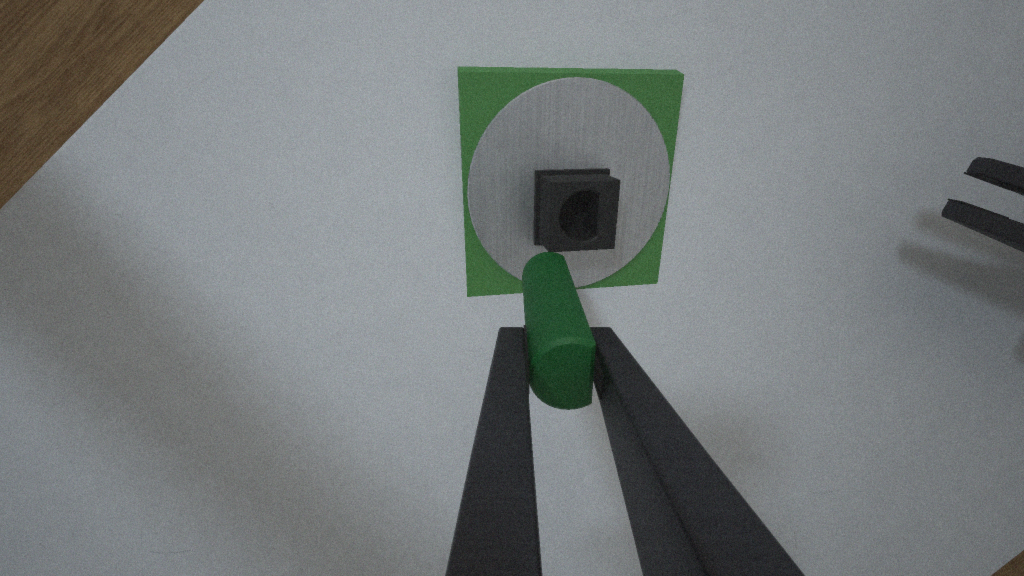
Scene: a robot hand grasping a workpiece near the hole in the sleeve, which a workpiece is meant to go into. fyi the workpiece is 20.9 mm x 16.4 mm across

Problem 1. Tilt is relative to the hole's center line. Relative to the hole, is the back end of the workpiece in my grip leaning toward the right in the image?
No
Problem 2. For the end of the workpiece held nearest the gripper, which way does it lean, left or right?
left
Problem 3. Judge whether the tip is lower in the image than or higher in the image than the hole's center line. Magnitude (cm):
Lower, 2.02 cm
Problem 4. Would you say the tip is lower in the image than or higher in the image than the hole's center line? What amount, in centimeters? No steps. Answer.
Lower, 2.02 cm
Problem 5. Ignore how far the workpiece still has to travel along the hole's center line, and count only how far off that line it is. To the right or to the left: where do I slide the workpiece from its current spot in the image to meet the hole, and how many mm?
To the right, 18.5 mm
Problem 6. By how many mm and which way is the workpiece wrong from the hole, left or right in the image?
18.5 mm left
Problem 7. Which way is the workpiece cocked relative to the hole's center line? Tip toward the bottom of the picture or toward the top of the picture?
Down
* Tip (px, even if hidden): (548, 275)
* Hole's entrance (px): (584, 217)
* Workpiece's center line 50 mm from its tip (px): (559, 329)
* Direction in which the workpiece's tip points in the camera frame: [0.00, -0.35, 0.94]
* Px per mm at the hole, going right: 2.3
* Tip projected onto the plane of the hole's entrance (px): (540, 265)
